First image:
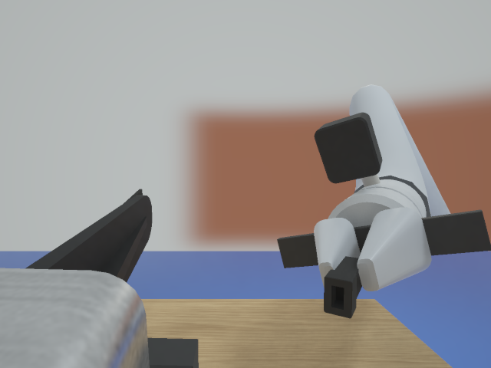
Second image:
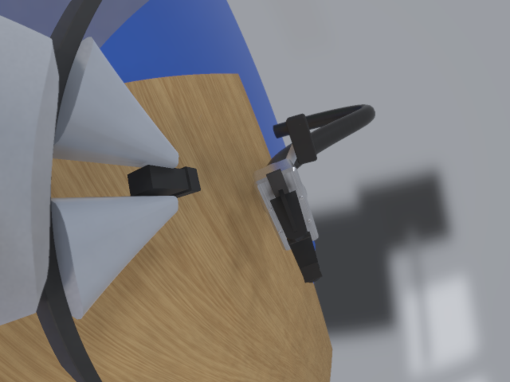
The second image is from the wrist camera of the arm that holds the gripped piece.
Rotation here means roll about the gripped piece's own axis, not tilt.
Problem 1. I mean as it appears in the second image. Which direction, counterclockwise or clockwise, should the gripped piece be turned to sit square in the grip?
clockwise
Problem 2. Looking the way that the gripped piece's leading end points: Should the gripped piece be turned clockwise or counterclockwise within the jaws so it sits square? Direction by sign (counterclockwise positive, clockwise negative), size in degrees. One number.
-14.8
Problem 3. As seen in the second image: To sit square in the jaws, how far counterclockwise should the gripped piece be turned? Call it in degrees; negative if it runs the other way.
-14.8
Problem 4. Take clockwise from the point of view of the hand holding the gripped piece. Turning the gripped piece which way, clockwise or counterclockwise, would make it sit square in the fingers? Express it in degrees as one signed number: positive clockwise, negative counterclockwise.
14.8
